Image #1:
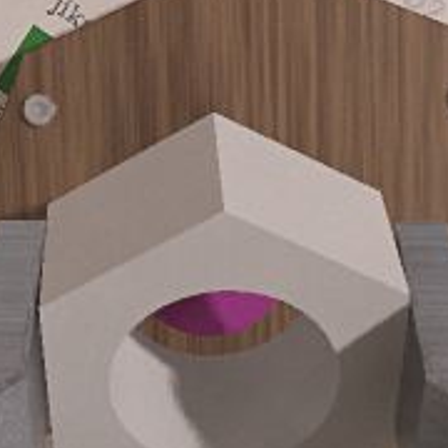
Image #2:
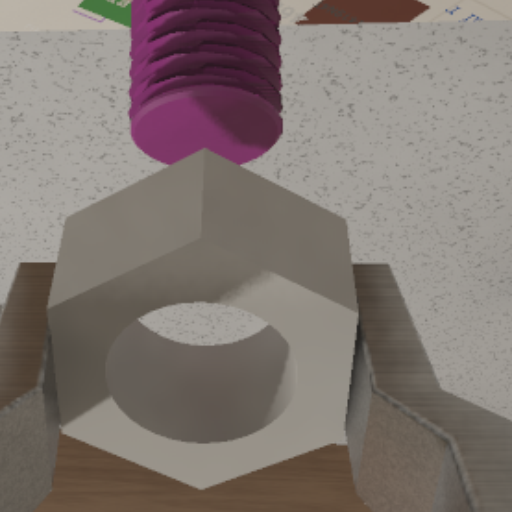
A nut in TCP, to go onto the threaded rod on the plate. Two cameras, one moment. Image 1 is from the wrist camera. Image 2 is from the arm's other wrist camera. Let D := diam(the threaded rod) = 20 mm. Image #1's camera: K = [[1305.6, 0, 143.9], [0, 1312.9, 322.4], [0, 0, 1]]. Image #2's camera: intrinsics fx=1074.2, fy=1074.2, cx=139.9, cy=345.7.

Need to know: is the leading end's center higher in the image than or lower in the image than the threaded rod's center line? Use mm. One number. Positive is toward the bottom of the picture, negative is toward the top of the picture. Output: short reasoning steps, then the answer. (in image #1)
Leading end at (214, 274), threaded rod at (208, 255)
Gap along the axis ≈ 19.9 mm
Pushed straight on, it lands at (210, 255)
Its miss has a component of 0.9 px toward the bottom of the picture
Scale that way ≈ 8.64 px/mm
Offset = 0.9 / 8.64 = 0.1 mm
=> +0.1

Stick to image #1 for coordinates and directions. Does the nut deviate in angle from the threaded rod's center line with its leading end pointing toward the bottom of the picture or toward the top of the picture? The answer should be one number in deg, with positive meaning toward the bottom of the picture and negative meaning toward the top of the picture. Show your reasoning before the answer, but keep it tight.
Leading end at (214, 274)
10 mm back along its center line: (219, 336)
If it were straight, that would be at (216, 286)
The difference has a component of 51.6 px toward the bottom of the picture
At about 10.58 px/mm, that's 51.6 / 10.58 = 4.9 mm
Its rear end leans asin(4.9 / 10) = 29° that way, so its leading end points toward the top of the picture
=> -29

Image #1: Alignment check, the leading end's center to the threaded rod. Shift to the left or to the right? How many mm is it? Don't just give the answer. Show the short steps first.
Leading end at (214, 274), threaded rod at (208, 255)
Gap along the axis ≈ 19.9 mm
Pushed straight on, it lands at (210, 255)
Its miss has a component of 1.7 px to the right
Scale that way ≈ 8.62 px/mm
Offset = 1.7 / 8.62 = 0.2 mm
=> Left, 0.2 mm

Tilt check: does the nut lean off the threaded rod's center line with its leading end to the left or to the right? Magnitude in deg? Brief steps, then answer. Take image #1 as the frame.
Leading end at (214, 274)
10 mm back along its center line: (219, 336)
If it were straight, that would be at (216, 286)
The difference has a component of 4.2 px to the right
At about 10.63 px/mm, that's 4.2 / 10.63 = 0.4 mm
Its rear end leans asin(0.4 / 10) = 2° that way, so its leading end points to the left
=> Left, 2°
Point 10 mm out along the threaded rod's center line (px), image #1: (210, 263)
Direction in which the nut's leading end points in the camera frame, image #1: [-0.01, -0.61, 0.79]
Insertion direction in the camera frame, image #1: [0.03, -0.14, 0.99]
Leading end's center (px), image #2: (204, 280)
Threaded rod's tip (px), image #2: (205, 135)
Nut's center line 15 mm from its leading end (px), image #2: (201, 364)
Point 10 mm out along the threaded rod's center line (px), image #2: (206, 206)
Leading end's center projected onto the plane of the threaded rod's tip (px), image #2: (204, 134)

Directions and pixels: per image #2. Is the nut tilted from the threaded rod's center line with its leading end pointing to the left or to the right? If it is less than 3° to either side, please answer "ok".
ok

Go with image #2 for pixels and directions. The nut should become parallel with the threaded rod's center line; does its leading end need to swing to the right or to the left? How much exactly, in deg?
Left, 1°
